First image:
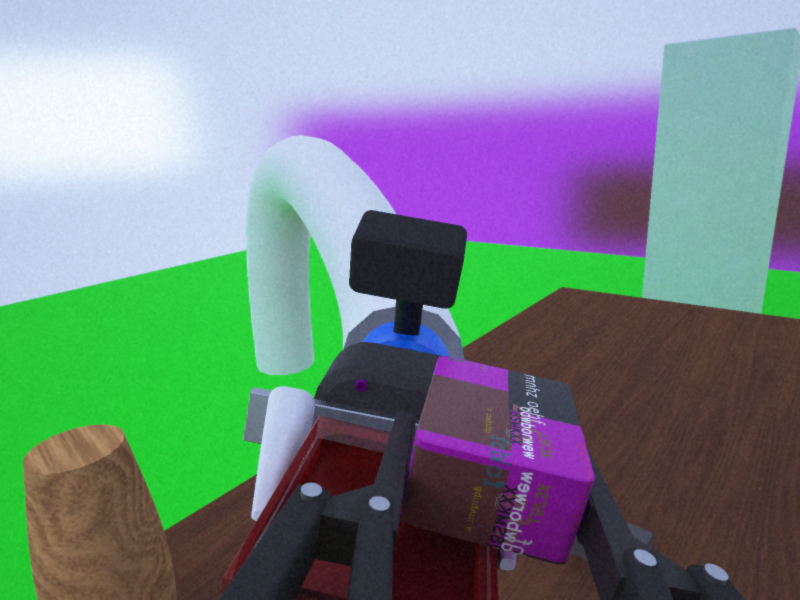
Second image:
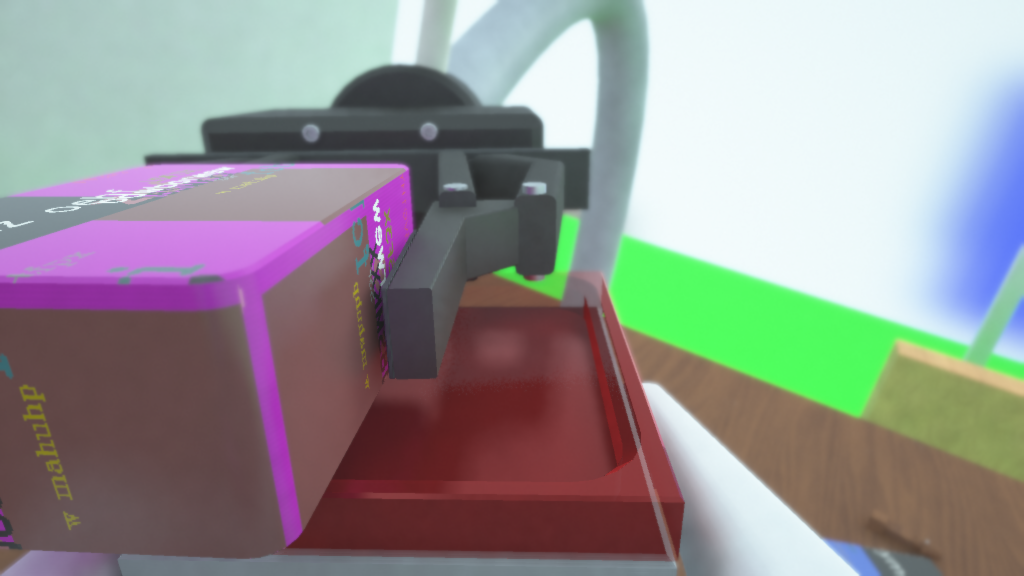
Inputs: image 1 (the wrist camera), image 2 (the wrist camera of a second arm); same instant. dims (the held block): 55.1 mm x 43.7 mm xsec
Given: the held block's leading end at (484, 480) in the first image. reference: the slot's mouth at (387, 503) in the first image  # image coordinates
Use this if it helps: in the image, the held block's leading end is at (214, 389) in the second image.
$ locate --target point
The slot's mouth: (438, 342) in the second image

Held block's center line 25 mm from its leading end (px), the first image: (503, 407)
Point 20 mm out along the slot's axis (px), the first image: (399, 440)
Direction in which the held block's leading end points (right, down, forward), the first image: [-0.17, 0.94, 0.31]
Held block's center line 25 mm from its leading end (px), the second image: (173, 200)
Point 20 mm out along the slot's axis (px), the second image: (431, 219)
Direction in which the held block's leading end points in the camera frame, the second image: [0.01, 0.94, 0.35]
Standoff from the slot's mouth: 2 mm
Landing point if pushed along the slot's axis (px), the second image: (217, 401)
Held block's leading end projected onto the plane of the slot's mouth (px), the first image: (483, 485)

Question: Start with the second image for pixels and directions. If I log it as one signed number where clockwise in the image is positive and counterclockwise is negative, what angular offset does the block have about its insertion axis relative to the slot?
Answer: 1.7°

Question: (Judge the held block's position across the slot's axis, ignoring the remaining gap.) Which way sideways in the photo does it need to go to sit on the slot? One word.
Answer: right

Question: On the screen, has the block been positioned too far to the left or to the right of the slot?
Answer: It has been positioned too far to the left.

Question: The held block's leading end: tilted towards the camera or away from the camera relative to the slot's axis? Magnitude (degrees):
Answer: 0.0 deg

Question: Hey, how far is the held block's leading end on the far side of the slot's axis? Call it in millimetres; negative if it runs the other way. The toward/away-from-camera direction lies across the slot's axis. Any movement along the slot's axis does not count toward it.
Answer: -8

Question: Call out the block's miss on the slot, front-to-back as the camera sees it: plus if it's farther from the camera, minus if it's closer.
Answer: -8 mm

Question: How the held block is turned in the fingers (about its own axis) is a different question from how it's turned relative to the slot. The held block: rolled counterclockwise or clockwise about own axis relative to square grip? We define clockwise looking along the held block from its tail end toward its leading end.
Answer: Clockwise

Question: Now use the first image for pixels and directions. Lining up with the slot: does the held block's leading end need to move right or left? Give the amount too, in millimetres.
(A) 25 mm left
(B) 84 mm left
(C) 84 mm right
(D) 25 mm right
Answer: A

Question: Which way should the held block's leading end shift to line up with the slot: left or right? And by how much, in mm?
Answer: Left, 25 mm
